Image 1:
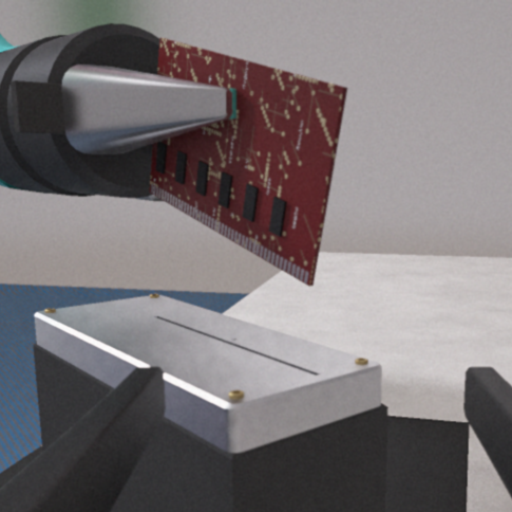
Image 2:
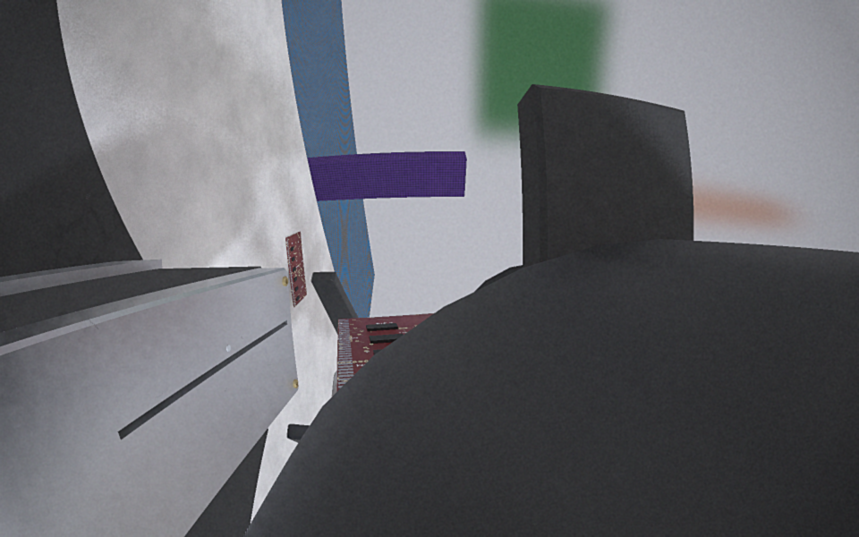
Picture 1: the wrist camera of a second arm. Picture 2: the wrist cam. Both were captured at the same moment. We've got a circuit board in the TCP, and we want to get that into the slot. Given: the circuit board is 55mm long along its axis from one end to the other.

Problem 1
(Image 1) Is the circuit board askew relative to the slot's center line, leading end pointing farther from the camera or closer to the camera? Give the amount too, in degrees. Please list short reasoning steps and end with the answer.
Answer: If it were straight, the circuit board would be seen about 84° from end-on
It's seen about 72° from end-on
Its tail end leans 84 - 72 = 12° closer to the camera, so its leading end points farther from the camera
Final answer: 12° farther
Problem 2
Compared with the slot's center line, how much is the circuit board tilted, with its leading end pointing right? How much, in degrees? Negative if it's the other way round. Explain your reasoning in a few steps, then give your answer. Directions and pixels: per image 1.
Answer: Leading end at (220, 233)
50 mm back along its center line: (237, 77)
If it were straight, that would be at (216, 75)
The difference has a component of 21.3 px right
At about 3.24 px/mm, that's 21.3 / 3.24 = 6.6 mm
Its tail end leans asin(6.6 / 50) = 8° that way, so its leading end points left
Final answer: -8
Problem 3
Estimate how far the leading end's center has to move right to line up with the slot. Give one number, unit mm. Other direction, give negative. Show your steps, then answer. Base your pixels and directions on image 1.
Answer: Leading end at (220, 233), slot at (224, 341)
Gap along the axis ≈ 35.9 mm
Pushed straight in, it lands at (222, 337)
Its miss has a component of 1.5 px left
Scale that way ≈ 2.95 px/mm
Offset = 1.5 / 2.95 = 0.5 mm
Final answer: 0.5
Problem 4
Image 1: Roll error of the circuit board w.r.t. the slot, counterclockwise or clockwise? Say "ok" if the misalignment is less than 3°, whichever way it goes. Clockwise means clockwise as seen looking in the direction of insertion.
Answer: ok
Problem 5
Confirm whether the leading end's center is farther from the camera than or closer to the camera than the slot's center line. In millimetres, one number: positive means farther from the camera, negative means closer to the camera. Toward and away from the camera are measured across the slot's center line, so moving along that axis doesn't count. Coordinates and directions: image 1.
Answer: 5.1
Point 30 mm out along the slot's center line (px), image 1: (222, 252)
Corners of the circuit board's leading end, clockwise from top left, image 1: (152, 194), (156, 194), (307, 283), (303, 283)
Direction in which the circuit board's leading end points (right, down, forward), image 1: [-0.16, 0.91, 0.39]
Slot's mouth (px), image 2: (229, 359)
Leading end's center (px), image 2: (337, 364)
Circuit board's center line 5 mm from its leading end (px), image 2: (356, 363)
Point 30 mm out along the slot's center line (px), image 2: (321, 366)
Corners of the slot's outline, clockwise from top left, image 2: (124, 427), (285, 321), (285, 325), (127, 435)
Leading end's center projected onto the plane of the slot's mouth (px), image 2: (221, 357)
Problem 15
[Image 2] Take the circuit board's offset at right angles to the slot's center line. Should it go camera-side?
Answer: No.
